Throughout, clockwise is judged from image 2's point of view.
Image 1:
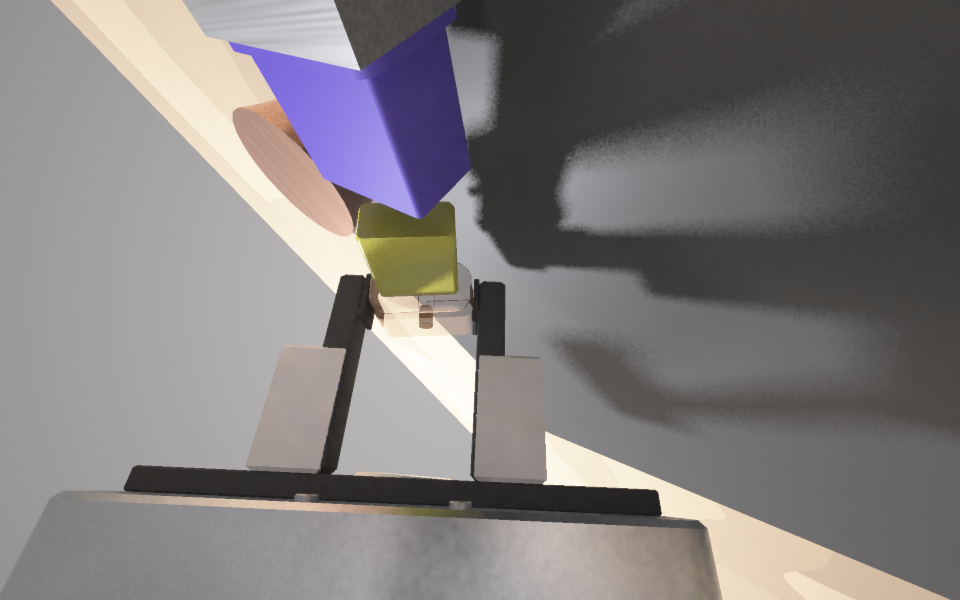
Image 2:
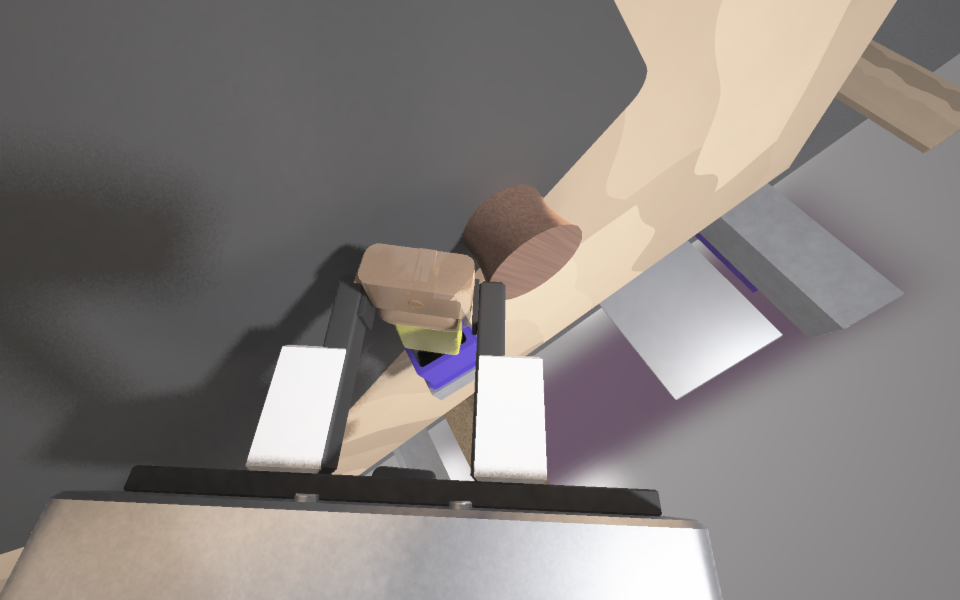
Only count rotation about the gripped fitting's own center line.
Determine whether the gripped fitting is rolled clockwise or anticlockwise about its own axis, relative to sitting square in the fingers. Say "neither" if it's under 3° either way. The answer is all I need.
Clockwise
